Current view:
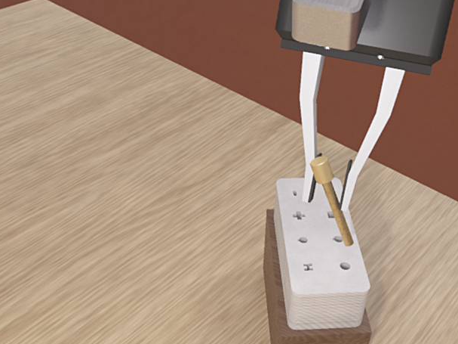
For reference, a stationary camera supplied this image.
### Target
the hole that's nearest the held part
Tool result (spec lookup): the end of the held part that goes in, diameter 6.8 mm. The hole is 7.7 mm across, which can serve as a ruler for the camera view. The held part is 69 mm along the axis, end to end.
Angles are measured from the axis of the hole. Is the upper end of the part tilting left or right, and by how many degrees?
Left, 26 degrees
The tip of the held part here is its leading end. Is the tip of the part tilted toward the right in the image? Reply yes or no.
yes
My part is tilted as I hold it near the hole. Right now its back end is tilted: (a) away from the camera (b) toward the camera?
a
